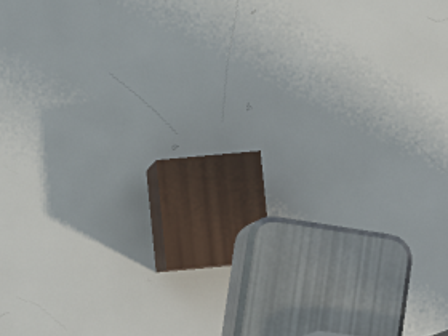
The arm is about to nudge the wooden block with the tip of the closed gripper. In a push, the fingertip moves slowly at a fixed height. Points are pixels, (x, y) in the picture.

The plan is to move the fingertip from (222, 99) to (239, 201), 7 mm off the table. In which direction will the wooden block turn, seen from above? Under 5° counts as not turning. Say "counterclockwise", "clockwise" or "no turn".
clockwise

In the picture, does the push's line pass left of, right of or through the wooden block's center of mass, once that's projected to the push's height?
Right of it

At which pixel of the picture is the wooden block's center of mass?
(206, 213)
